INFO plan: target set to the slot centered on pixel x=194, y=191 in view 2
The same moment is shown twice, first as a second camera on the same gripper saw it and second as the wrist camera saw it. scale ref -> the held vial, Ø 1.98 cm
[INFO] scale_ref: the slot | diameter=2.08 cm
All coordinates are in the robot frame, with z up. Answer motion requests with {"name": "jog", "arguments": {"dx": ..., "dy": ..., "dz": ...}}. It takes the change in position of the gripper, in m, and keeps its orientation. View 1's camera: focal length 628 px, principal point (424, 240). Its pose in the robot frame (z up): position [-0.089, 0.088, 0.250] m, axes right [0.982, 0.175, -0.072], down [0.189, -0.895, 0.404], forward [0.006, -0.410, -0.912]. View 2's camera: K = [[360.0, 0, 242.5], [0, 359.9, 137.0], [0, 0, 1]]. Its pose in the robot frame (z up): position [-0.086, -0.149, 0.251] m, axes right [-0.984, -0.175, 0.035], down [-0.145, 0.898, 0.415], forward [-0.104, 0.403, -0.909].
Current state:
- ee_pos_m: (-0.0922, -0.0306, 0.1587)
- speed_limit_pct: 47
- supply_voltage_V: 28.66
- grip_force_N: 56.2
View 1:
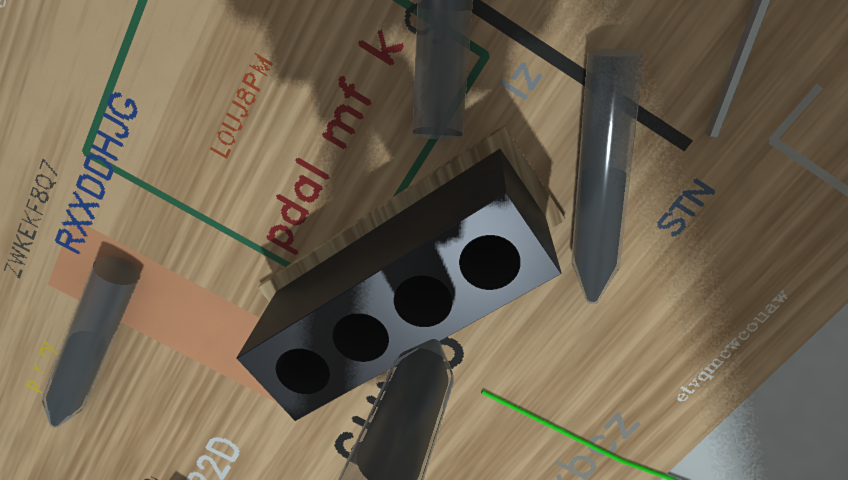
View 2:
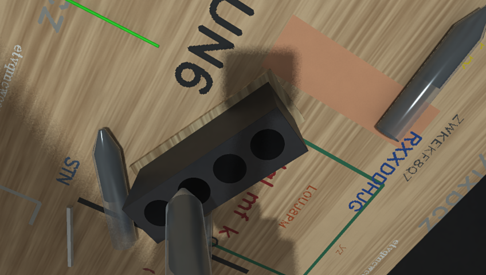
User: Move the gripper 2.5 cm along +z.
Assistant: {"name": "jog", "arguments": {"dx": 0.0000, "dy": 0.0000, "dz": 0.0250}}
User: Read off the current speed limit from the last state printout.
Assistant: 47%
